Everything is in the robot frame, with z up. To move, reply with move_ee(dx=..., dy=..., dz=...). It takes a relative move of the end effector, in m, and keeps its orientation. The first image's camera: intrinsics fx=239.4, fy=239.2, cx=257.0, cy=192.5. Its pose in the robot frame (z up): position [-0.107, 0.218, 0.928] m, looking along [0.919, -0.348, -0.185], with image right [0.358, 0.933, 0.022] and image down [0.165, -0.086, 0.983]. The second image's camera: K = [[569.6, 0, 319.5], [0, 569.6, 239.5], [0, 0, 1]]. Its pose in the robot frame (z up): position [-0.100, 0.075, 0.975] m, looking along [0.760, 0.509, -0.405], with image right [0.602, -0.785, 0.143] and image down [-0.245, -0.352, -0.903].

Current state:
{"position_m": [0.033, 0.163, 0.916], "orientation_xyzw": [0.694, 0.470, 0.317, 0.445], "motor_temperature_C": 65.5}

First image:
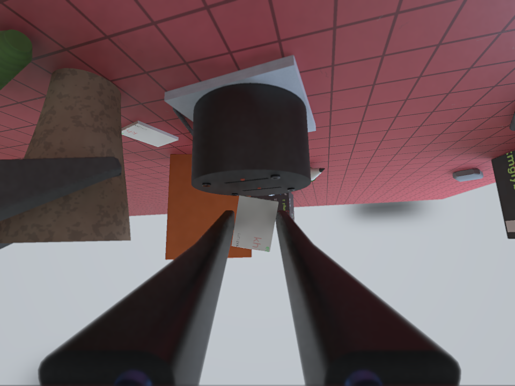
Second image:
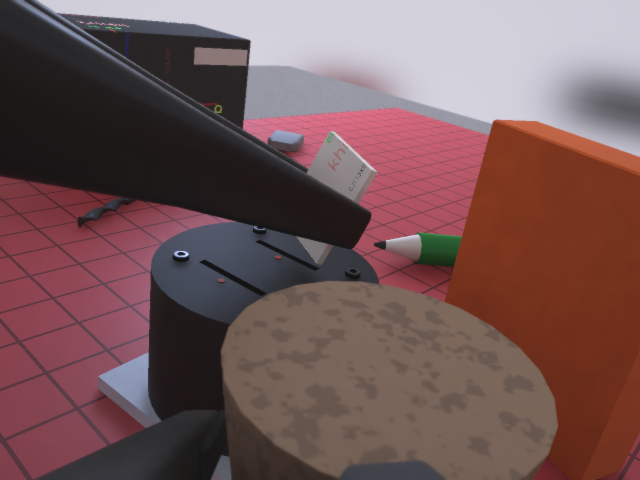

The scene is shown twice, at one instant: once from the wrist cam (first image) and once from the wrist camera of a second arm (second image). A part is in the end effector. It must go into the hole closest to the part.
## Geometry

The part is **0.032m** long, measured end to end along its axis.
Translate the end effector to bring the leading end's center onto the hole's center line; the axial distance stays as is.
move_ee(dx=-0.003, dy=0.003, dz=0.000)
